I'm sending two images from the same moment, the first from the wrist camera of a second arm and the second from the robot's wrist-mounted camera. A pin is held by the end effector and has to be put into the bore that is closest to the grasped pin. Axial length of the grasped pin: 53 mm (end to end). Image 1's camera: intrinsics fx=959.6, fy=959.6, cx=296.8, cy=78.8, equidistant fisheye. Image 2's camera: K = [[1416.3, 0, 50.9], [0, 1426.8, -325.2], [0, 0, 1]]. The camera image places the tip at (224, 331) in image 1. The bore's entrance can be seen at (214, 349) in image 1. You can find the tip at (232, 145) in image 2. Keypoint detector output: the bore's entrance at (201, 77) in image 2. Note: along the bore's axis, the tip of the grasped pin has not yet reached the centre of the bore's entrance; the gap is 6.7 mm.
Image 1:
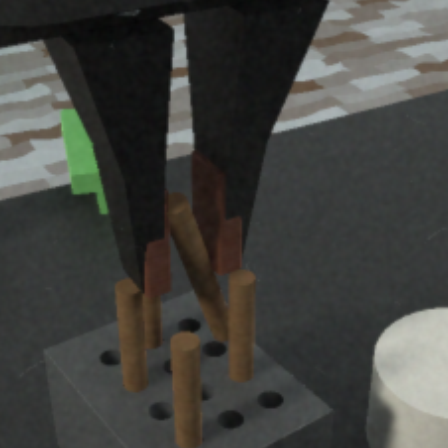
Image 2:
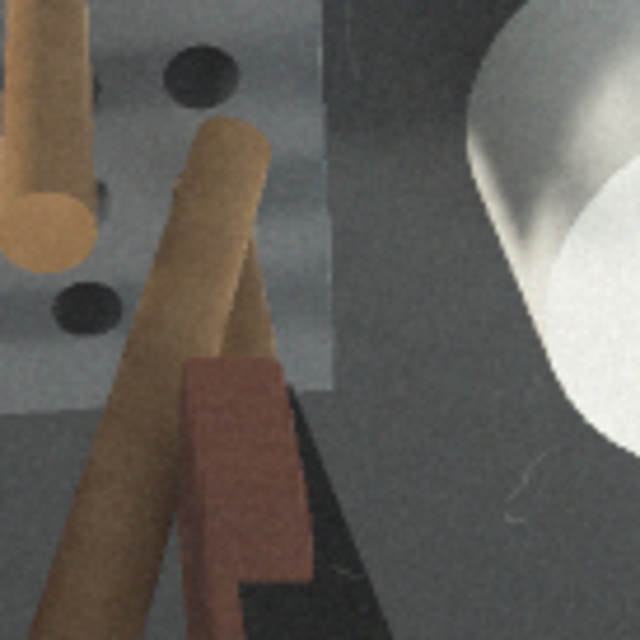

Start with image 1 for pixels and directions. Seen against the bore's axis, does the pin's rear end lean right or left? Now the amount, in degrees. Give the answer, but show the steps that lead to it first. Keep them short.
Tip at (224, 331)
50 mm back along its center line: (176, 211)
If it were straight, that would be at (223, 166)
The difference has a component of 46.5 px left
At about 4.36 px/mm, that's 46.5 / 4.36 = 10.7 mm
Its rear end leans asin(10.7 / 50) = 12° that way, so its tip points right
Answer: left, 12°
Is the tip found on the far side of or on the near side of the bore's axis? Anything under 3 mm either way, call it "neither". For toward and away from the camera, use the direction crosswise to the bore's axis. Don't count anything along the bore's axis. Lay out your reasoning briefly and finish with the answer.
Image 1: tip at (224, 331), bore at (214, 349)
Image 2: tip at (232, 145), bore at (201, 77)
Let g be the gap along the axis, d the offset away from image 1's camera, and s the offset to the right in image 1
s ≈ 2.6 mm
In image 1 it looks 4.7 mm out along the axis: 0.76 g + 0.65 d = 4.7
In image 2 it looks 5.7 mm out along the axis: 0.59 g - 0.63 d + 0.51 s = 5.7
Solving: g = 6.7 mm, d = -0.6 mm
Answer: neither
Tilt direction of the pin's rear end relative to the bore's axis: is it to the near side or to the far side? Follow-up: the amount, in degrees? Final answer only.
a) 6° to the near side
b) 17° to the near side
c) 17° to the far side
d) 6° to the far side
b
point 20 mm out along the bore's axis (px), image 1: (213, 289)
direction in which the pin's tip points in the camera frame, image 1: [0.16, 0.73, 0.66]
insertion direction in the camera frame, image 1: [-0.04, 0.91, 0.41]
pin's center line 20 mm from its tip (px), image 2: (170, 353)
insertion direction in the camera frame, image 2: [0.00, -0.34, 0.94]
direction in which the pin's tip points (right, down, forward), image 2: [0.33, -0.46, 0.82]
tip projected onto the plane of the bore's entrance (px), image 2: (223, 95)
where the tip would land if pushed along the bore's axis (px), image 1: (224, 350)
